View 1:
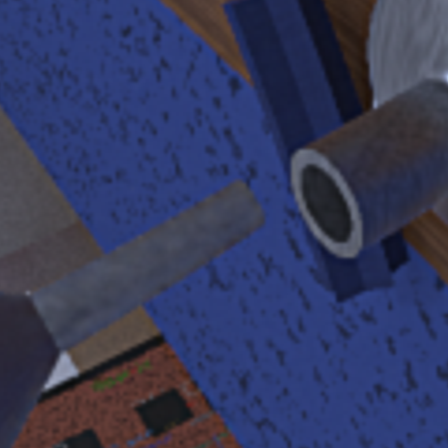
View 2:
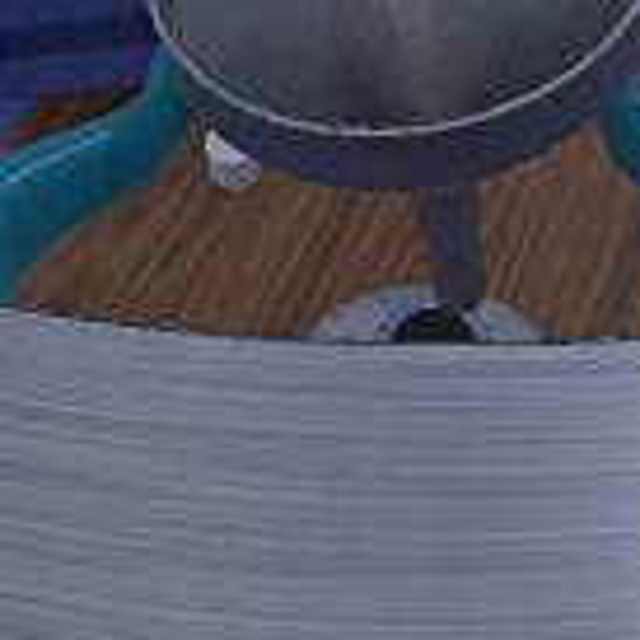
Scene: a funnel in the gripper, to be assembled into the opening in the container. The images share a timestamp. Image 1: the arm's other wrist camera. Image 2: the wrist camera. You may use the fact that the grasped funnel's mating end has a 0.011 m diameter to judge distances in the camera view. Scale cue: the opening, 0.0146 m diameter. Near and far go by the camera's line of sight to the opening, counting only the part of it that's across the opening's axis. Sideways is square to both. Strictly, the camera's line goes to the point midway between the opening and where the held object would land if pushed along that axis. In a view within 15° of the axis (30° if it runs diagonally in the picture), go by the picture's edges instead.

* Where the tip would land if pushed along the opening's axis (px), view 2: (456, 317)
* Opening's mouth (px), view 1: (325, 203)

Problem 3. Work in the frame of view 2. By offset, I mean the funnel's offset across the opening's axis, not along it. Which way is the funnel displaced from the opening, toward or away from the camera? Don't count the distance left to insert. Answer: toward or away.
away
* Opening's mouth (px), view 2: (433, 343)
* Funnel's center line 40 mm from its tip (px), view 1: (38, 327)
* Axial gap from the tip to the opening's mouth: 10.9 mm
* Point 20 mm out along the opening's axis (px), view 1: (225, 259)

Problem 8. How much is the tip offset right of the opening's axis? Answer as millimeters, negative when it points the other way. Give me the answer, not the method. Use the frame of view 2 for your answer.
3.2
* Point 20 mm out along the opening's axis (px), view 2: (439, 298)
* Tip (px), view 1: (251, 202)
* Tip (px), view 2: (460, 292)
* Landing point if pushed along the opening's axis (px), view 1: (303, 173)

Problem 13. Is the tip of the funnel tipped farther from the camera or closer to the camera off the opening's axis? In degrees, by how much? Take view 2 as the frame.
Closer, 4 deg

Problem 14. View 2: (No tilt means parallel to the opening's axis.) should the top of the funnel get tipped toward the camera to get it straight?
yes

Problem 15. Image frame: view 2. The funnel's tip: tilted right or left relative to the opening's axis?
Right
